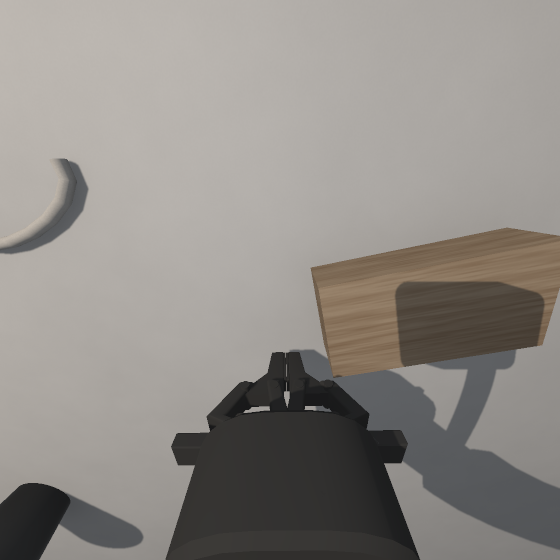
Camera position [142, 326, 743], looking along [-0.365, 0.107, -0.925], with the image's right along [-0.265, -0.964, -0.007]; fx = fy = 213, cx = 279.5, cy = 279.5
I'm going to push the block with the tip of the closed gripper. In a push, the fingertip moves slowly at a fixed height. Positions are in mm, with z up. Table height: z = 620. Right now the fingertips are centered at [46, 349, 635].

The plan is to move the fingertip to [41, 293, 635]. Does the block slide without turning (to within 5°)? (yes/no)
no

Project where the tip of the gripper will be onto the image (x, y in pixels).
[374, 345]

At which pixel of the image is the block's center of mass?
[418, 303]
